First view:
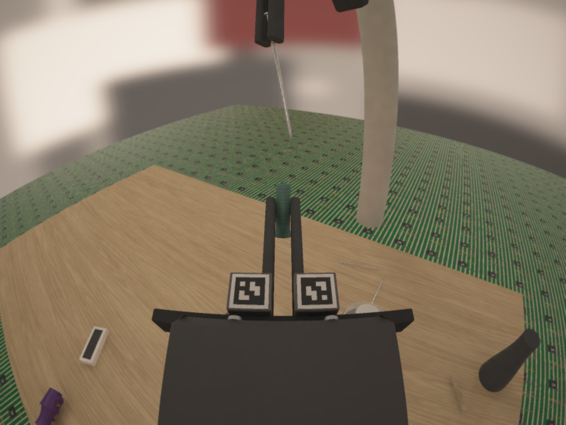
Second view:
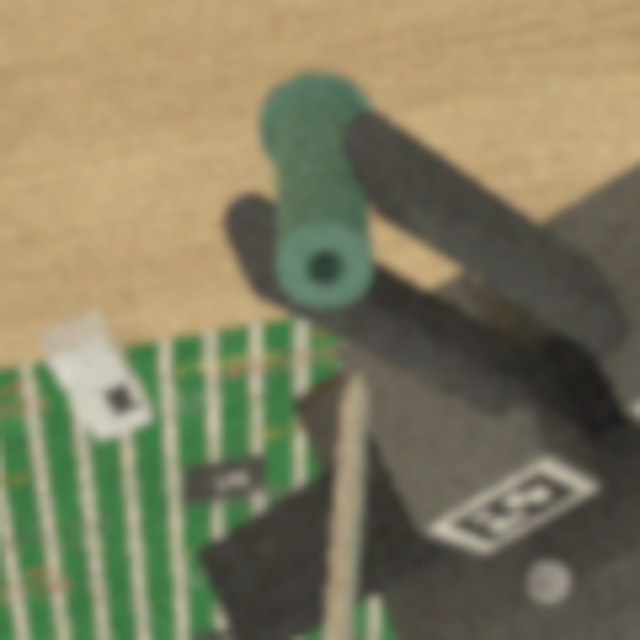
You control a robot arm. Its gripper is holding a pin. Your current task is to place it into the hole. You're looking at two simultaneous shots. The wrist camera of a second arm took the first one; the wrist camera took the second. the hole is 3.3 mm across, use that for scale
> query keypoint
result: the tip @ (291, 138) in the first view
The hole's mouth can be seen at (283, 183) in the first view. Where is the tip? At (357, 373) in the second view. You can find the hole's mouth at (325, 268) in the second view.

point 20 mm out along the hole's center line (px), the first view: (283, 147)
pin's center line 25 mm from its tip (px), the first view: (283, 94)
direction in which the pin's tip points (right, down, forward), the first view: [0.17, 0.94, 0.29]
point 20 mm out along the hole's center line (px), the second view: (331, 389)
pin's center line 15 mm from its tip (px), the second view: (347, 516)
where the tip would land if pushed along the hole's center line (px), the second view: (347, 222)
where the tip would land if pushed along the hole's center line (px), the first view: (290, 183)
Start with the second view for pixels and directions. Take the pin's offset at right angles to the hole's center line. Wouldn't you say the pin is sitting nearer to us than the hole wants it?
Yes
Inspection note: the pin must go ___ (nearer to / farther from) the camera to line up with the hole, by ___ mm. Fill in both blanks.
Farther from, 4 mm
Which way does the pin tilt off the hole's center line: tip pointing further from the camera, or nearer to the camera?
nearer
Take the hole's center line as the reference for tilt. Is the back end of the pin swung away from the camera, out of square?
Yes
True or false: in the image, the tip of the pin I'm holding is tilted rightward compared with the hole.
True
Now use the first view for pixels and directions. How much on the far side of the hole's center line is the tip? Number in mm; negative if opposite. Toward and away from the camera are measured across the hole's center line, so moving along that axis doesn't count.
2
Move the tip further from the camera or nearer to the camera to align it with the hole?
nearer
